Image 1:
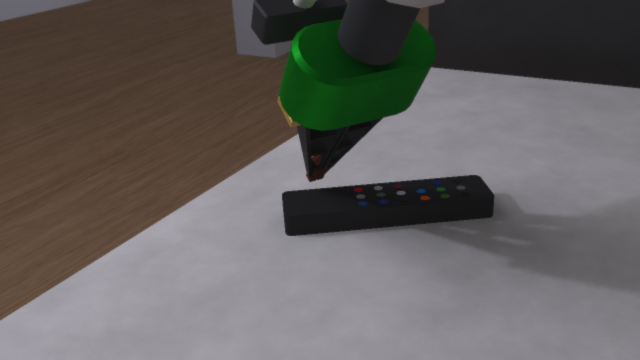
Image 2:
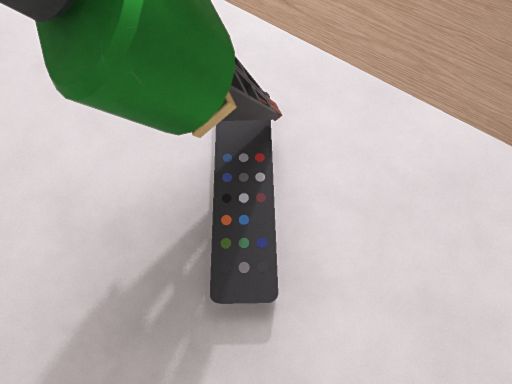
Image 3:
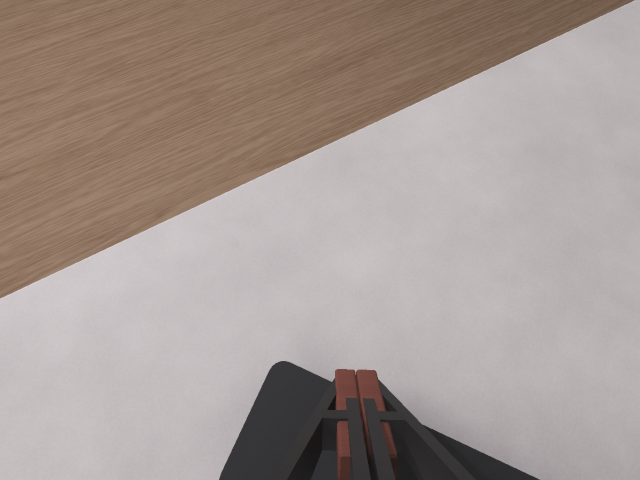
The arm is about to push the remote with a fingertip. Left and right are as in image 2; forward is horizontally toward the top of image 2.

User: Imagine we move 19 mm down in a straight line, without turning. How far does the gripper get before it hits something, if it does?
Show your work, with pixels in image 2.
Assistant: Path of the gripper's tip: (275, 112) to (273, 126)
Height above the table: 26 mm to 8 mm
After 9 mm, a finger hits the remote at (270, 119).
Answer: About 9 mm
